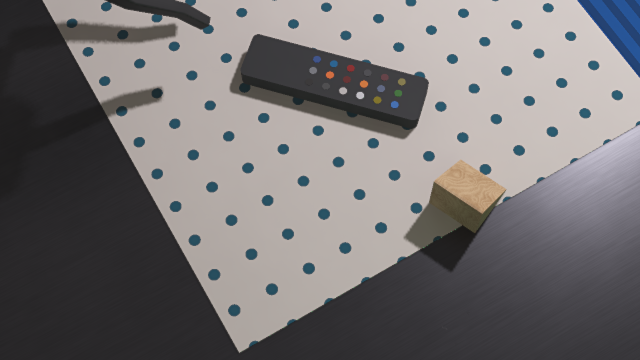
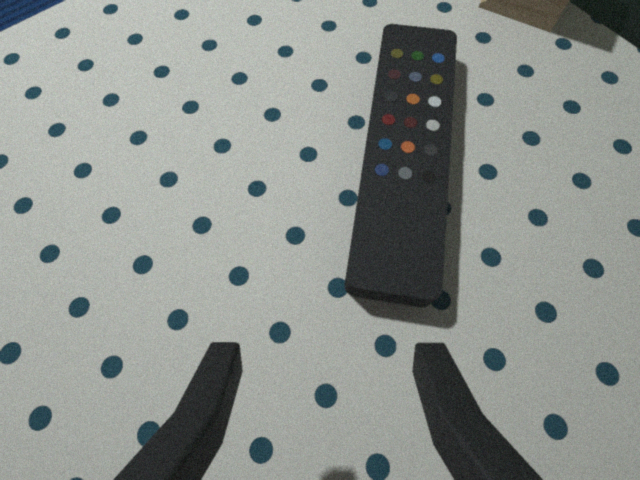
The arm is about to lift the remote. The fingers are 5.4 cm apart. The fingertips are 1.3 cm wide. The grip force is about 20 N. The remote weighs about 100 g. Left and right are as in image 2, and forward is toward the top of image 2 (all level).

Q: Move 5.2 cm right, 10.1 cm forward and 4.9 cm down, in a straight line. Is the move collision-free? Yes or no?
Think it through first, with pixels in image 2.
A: Path of the gripper's tip: (327, 358) to (425, 164)
Height above the table: 6.5 cm to 1.6 cm
After 10.7 cm, a finger hits the remote at (358, 193).
Answer: No

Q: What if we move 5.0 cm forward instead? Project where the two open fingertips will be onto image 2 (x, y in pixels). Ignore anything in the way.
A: (251, 213) and (401, 213)

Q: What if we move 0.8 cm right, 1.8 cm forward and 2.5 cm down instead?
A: (278, 316) and (417, 316)

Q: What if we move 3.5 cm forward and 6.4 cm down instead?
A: (272, 296) and (381, 296)

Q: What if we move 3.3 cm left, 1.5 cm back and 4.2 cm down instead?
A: (179, 406) and (313, 407)
